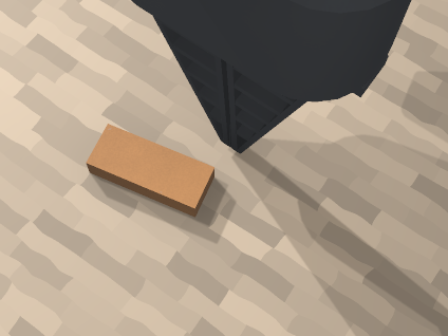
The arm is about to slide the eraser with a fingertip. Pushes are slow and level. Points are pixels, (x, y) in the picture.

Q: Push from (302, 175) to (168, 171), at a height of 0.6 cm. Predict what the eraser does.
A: It slides along with almost no turn.
